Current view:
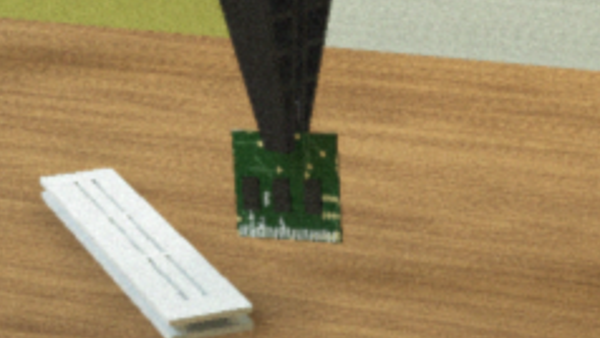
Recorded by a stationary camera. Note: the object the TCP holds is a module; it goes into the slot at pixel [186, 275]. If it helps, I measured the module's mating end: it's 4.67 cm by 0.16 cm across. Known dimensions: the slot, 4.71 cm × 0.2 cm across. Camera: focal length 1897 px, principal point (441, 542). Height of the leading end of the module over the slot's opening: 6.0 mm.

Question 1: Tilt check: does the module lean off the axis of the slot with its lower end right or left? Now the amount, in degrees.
right, 0.1°
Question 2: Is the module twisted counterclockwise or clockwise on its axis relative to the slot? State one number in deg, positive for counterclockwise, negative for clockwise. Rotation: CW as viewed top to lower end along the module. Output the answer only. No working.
32.4
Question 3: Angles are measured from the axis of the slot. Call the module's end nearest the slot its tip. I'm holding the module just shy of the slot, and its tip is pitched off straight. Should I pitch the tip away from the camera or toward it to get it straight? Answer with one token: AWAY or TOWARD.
AWAY
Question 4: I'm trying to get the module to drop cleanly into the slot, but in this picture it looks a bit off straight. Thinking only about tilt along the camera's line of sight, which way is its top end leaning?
Away from the camera
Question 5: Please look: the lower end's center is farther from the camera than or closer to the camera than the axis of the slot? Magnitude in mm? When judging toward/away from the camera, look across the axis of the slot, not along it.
Unclear from this view: probably between 8.0 mm farther and 19.0 mm farther. I'd look again from closer, or from another side.
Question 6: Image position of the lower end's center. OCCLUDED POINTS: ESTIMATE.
(289, 239)
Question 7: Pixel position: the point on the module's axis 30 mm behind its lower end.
(284, 155)
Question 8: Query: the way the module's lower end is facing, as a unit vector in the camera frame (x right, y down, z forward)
[0.03, 0.95, 0.30]
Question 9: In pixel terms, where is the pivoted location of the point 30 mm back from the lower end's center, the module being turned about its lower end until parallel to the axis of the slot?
(285, 158)
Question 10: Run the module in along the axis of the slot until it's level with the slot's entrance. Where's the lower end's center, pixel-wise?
(290, 255)
